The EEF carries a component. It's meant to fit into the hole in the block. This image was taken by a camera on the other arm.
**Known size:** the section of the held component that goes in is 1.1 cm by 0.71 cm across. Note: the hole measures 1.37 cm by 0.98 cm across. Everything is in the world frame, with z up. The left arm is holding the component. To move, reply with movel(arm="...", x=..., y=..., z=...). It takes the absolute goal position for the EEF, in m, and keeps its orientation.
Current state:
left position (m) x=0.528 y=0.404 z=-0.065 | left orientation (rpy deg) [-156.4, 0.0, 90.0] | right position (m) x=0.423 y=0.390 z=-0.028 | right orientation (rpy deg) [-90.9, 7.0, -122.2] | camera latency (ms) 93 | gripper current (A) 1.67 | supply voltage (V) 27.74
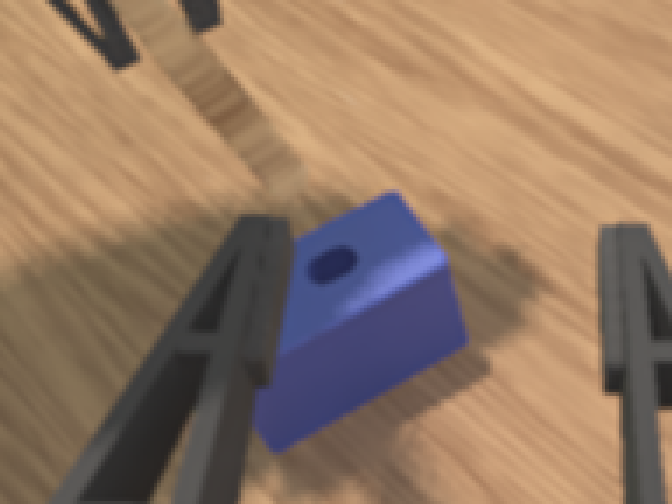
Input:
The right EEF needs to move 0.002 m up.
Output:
movel(arm="right", x=0.423, y=0.390, z=-0.026)
